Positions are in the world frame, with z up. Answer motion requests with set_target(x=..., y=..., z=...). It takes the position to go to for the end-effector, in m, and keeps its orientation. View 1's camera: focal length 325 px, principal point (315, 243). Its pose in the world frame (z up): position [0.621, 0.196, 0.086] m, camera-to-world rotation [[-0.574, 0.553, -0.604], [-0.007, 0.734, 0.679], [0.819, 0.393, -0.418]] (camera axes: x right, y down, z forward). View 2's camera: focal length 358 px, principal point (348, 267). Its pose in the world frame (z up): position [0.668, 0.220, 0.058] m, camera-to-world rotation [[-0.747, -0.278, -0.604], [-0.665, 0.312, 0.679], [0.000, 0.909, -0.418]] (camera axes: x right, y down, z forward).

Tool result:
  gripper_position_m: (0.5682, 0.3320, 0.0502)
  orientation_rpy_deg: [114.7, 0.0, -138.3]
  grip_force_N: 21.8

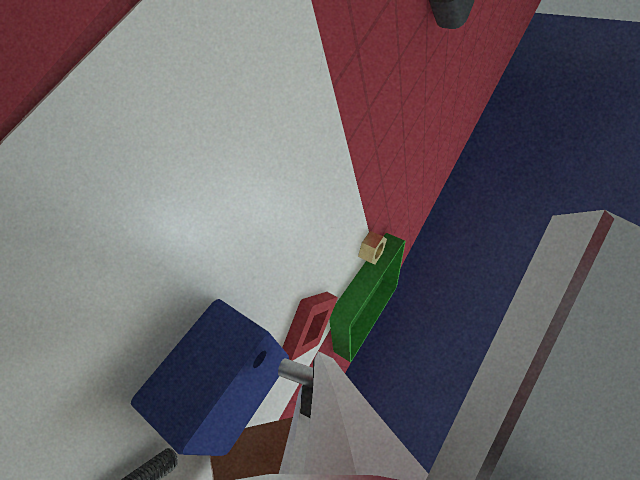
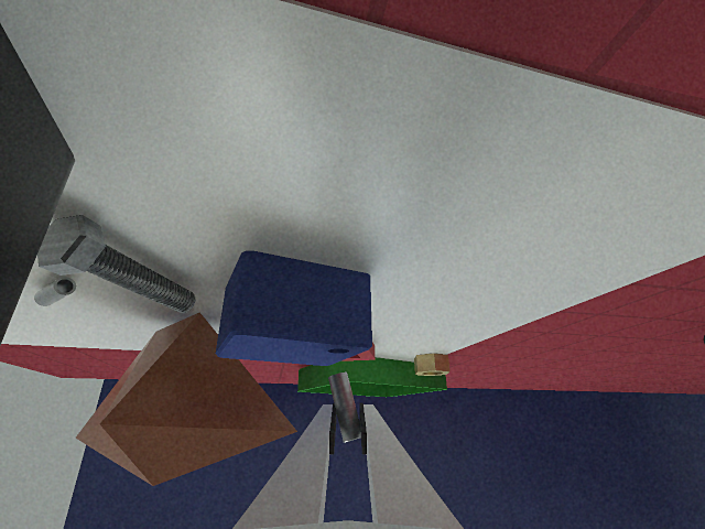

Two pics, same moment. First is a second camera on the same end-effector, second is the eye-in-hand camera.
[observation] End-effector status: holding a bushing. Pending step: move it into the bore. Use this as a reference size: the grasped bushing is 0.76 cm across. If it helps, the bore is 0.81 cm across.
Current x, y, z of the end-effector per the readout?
(0.5682, 0.3320, 0.0502)
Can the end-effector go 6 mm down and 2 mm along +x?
set_target(x=0.5702, y=0.3320, z=0.0442)
